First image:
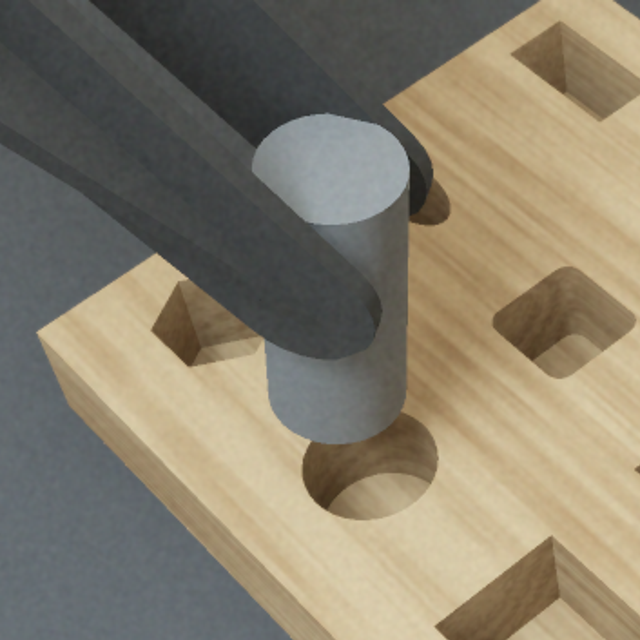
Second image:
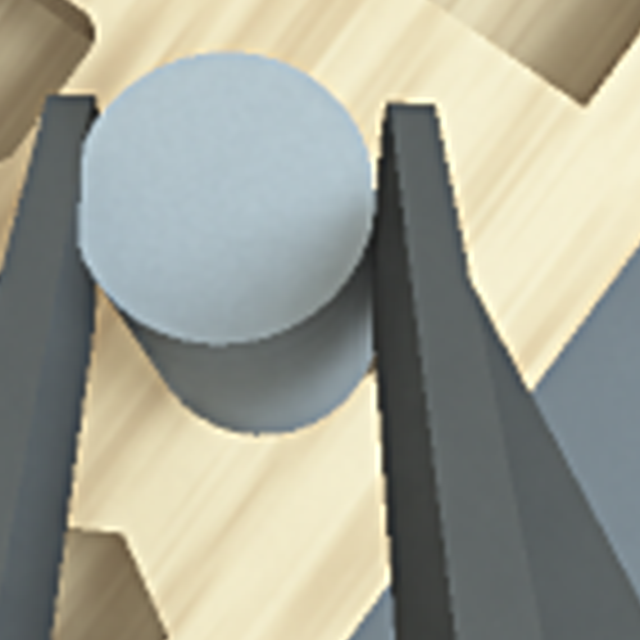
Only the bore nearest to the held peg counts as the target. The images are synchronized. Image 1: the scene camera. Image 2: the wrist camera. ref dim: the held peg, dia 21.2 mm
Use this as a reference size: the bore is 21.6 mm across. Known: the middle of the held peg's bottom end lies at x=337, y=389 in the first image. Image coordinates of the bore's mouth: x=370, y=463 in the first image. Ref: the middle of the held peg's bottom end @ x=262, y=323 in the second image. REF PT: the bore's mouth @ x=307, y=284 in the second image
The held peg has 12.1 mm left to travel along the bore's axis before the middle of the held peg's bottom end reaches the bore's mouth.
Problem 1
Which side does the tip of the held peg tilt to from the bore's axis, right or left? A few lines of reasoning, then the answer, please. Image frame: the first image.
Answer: Tip at x=337, y=389
30 mm back along its center line: x=333, y=255
If it were straight, that would be at x=303, y=260
The difference has a component of 30.5 px right
At about 7.1 px/mm, that's 30.5 / 7.1 = 4.3 mm
Its top leans asin(4.3 / 30) = 8° that way, so its tip points left
Final answer: left
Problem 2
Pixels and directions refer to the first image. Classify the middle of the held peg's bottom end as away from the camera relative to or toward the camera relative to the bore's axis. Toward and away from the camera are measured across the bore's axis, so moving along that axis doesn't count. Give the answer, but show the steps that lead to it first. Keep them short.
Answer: Tip at x=337, y=389, bore at x=370, y=463
Gap along the axis ≈ 12.1 mm
Pushed straight in, it lands at x=349, y=436
Its miss has a component of 30.9 px away from the camera
Scale that way ≈ 5.07 px/mm
Offset = 30.9 / 5.07 = 6.1 mm
Final answer: away
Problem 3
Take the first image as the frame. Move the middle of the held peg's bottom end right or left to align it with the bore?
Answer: right
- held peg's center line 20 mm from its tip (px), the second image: x=248, y=277
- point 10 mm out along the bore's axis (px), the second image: x=310, y=276
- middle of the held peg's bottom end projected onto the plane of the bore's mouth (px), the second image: x=262, y=330
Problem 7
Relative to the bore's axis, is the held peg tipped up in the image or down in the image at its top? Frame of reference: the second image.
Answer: up
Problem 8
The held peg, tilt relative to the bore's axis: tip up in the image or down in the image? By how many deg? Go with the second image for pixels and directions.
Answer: 7 degrees down
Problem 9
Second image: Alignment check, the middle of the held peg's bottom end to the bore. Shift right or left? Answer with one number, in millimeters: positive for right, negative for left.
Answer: 4.5
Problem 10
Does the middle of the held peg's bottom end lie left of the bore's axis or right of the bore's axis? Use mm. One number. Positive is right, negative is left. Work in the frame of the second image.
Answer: -4.5
